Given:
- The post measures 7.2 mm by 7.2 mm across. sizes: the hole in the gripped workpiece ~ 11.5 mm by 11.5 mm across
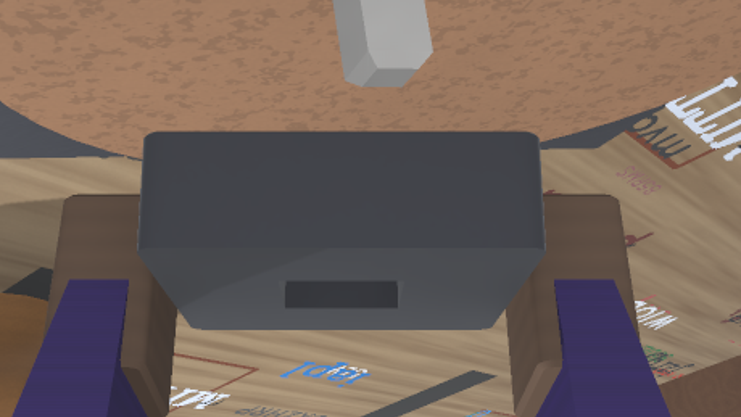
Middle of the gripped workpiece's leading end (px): (341, 195)
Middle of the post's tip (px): (389, 78)
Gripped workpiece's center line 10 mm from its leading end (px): (341, 293)
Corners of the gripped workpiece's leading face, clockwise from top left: (140, 129), (542, 129), (486, 243), (196, 243)
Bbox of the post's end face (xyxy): [361, 68, 418, 87]
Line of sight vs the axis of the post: 67°
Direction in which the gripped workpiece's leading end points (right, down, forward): [0.00, -0.96, 0.27]
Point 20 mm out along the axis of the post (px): (419, 261)
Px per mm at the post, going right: 9.5
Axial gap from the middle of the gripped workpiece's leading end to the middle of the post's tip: 12.7 mm
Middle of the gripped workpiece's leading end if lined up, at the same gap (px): (408, 193)
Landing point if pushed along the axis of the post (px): (324, 77)
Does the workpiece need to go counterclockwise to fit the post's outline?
No
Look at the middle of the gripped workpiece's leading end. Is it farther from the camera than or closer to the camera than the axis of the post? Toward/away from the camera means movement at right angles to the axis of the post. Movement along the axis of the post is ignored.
Closer
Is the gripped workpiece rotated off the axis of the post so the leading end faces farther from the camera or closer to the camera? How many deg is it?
Farther, 3°
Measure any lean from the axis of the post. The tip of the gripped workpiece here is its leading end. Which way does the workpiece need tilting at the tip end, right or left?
Left
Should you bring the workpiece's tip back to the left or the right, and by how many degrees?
The left, 8°
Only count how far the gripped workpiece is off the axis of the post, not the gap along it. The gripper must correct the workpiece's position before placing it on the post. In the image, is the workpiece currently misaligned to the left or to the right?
To the left
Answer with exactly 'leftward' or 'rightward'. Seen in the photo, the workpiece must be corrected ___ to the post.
rightward
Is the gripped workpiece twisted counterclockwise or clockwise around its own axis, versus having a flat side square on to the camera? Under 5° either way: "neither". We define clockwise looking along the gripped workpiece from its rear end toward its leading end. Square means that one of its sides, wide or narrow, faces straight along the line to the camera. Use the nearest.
neither
